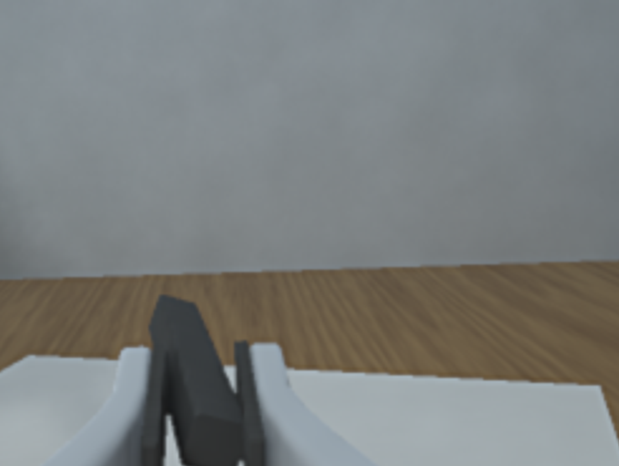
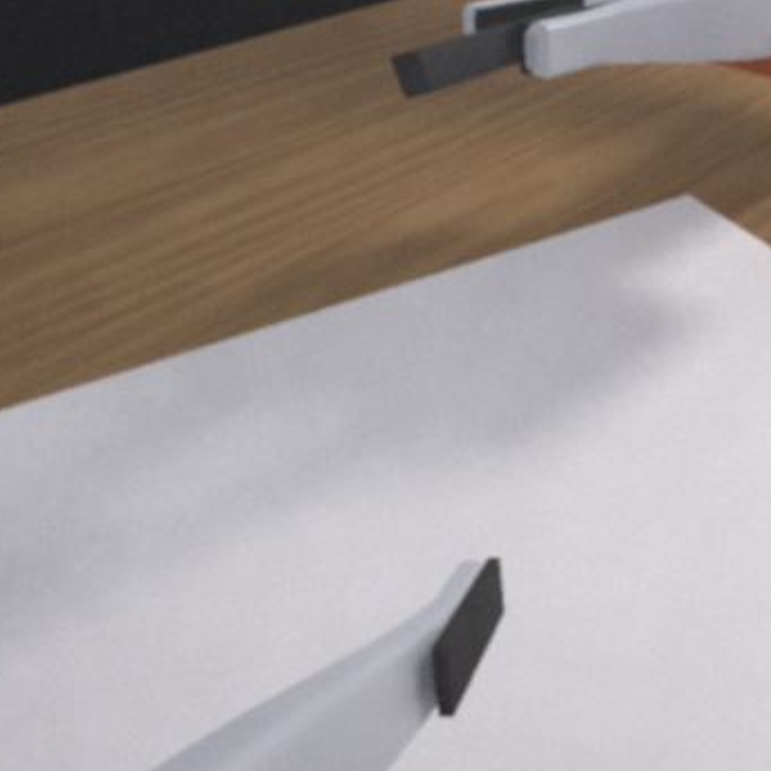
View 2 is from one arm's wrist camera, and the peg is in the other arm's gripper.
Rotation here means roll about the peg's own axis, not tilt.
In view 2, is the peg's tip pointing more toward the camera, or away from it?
toward
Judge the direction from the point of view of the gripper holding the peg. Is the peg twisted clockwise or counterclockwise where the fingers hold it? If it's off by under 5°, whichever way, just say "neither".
clockwise
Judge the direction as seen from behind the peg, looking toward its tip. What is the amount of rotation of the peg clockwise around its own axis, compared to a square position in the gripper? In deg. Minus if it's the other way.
20
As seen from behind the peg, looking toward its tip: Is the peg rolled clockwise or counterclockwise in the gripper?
clockwise
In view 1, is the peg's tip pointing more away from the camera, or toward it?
away
